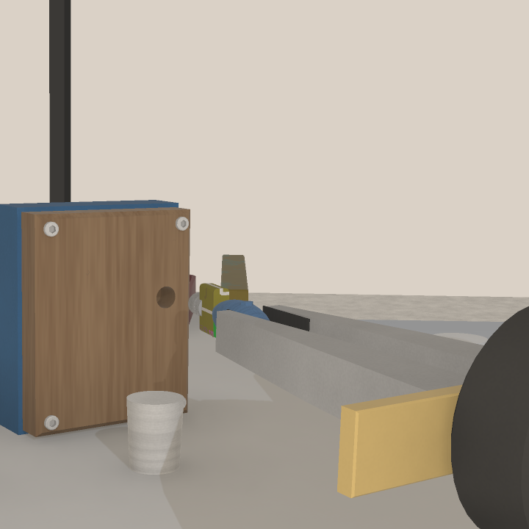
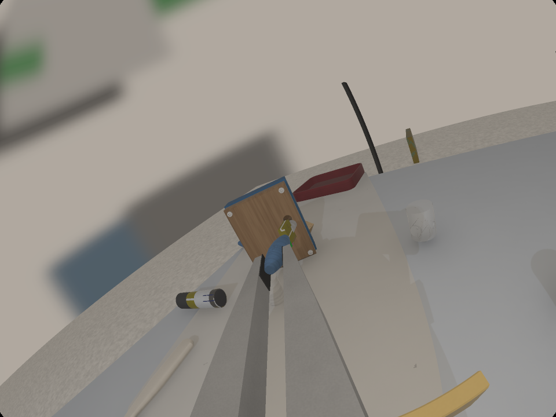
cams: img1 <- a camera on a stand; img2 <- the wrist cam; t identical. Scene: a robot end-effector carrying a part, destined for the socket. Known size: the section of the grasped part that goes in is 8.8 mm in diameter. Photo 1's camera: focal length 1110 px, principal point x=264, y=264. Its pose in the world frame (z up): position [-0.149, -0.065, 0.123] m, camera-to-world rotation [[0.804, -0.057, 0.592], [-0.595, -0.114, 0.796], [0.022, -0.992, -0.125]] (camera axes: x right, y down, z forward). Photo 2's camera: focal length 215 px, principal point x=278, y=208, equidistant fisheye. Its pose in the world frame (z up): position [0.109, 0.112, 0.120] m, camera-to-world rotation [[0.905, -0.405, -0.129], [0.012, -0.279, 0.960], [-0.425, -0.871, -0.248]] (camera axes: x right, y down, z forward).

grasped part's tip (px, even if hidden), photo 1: x=198, y=303
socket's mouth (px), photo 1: x=165, y=297
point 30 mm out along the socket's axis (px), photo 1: x=206, y=308
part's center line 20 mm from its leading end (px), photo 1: x=214, y=310
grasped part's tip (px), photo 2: x=292, y=224
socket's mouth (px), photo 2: x=287, y=219
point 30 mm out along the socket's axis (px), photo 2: x=288, y=230
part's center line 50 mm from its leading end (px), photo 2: x=278, y=252
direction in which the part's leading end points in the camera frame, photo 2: [0.26, -0.36, 0.90]
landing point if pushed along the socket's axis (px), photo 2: x=291, y=217
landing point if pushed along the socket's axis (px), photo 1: x=174, y=297
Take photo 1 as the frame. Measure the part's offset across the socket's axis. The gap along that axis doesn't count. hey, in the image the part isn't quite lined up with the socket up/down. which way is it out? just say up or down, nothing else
up
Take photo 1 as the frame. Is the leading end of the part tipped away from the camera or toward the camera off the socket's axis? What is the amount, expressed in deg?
away, 15°
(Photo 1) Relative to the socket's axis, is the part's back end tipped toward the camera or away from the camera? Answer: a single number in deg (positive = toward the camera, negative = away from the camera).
15
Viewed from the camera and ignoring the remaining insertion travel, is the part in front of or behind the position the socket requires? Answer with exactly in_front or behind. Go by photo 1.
behind
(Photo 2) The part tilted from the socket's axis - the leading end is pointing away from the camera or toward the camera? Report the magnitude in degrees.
toward, 3°
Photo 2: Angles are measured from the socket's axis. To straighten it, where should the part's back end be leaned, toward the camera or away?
It should be leaned toward the camera.
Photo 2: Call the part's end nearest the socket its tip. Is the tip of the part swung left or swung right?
It's swung right.
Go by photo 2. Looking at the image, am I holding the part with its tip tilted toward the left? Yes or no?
No
